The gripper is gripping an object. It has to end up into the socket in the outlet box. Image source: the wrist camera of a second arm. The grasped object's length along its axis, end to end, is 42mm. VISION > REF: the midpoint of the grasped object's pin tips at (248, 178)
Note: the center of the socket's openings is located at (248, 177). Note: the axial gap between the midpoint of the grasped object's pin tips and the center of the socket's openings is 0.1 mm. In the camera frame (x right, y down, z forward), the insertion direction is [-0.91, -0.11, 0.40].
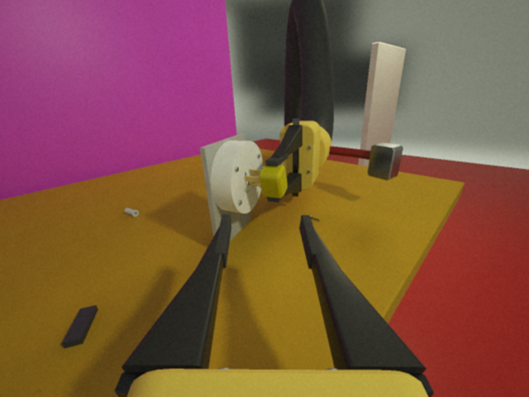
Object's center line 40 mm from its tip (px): (282, 182)
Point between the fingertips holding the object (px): (272, 182)
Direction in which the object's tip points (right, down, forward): [-0.91, -0.11, 0.40]
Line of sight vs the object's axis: 64°
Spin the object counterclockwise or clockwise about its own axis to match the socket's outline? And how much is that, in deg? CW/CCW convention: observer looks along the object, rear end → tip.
Hard to tell from this view: somewhere between 38° clockwise and 6° clockwise. A closer look or another angle would help.
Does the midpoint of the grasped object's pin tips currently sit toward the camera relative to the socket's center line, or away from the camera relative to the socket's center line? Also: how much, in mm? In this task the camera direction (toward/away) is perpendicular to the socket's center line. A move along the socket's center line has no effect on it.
Unclear from this view: probably between 6.0 mm toward and 5.0 mm away. A closer look or another angle would help.
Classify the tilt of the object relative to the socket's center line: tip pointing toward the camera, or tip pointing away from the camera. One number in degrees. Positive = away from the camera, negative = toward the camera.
0
